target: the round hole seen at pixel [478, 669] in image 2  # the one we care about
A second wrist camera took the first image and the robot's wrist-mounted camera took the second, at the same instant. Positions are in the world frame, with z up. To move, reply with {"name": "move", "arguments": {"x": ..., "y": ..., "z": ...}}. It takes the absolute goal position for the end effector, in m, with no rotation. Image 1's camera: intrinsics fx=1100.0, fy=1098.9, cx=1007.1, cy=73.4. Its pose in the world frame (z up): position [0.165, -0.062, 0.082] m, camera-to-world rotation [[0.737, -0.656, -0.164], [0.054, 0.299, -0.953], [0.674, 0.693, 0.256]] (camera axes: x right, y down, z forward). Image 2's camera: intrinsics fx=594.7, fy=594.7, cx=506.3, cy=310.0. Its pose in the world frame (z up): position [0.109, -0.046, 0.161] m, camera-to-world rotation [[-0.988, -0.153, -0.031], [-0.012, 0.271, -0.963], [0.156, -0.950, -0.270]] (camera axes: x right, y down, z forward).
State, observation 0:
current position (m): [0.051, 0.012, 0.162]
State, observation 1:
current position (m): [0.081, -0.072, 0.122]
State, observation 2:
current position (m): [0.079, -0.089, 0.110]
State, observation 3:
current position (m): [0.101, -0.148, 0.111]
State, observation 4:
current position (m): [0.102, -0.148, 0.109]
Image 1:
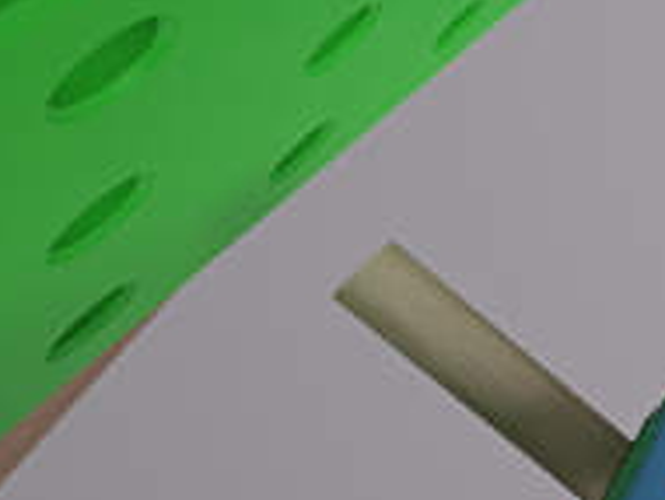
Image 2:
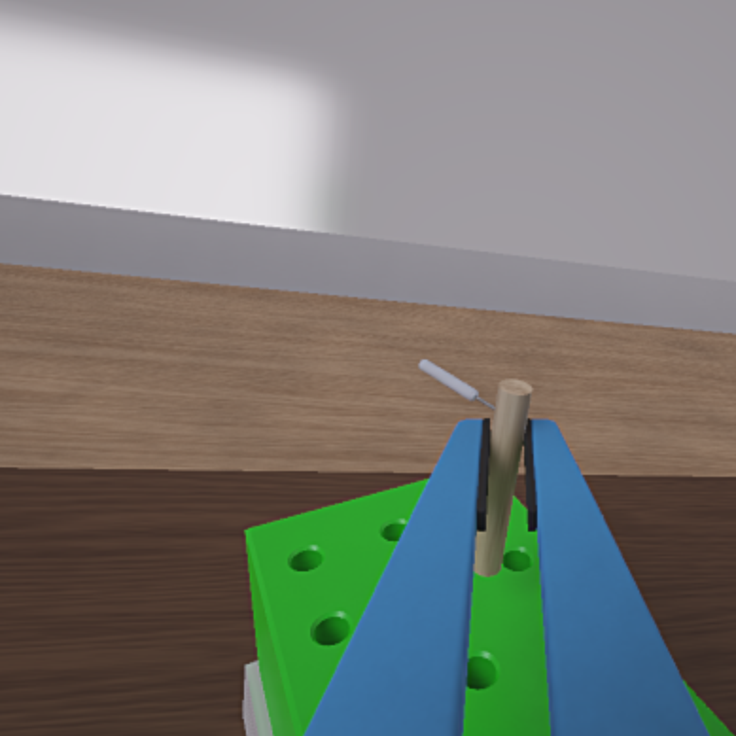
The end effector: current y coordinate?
-0.148
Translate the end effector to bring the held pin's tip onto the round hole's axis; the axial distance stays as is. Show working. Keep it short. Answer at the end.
Now at [0.102, -0.148, 0.109]
Move by [0.000, 0.012, -0.001]
x: 0.102 + 0.000 = 0.102
y: -0.148 + 0.012 = -0.136
z: 0.109 - 0.001 = 0.108
Answer: {"name": "move", "arguments": {"x": 0.102, "y": -0.136, "z": 0.108}}
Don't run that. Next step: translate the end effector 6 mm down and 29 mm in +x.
{"name": "move", "arguments": {"x": 0.131, "y": -0.148, "z": 0.103}}
